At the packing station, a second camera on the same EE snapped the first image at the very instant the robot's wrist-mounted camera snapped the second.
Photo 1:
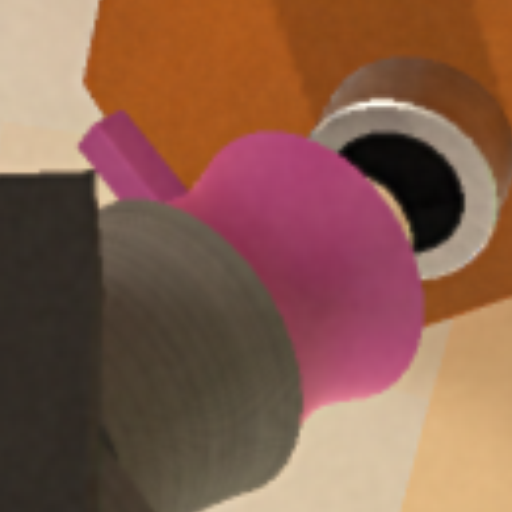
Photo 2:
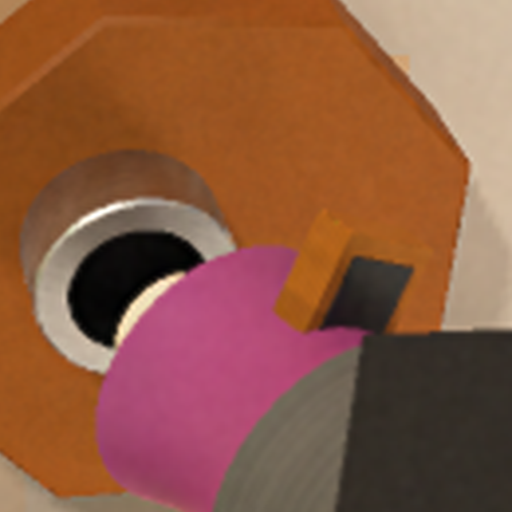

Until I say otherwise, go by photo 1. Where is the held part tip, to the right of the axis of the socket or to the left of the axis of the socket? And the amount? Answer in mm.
1.4 mm left
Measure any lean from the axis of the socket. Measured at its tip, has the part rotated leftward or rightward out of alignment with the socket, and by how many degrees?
Rightward, 21°
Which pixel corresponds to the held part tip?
[361, 230]
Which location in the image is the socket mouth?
[394, 193]
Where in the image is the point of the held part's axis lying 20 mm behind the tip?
[239, 307]
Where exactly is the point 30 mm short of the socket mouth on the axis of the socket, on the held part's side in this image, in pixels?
[318, 353]
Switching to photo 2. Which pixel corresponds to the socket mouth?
[139, 291]
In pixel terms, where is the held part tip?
[169, 328]
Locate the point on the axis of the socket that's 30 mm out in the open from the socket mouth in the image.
[199, 466]
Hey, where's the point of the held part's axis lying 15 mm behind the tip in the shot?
[253, 401]
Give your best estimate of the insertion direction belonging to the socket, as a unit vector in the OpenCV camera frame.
[-0.35, -0.46, 0.81]
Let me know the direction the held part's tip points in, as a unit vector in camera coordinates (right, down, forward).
[-0.67, -0.40, 0.63]
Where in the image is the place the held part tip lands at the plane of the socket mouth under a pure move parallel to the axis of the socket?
[154, 286]
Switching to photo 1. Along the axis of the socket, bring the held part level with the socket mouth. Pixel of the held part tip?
[380, 192]
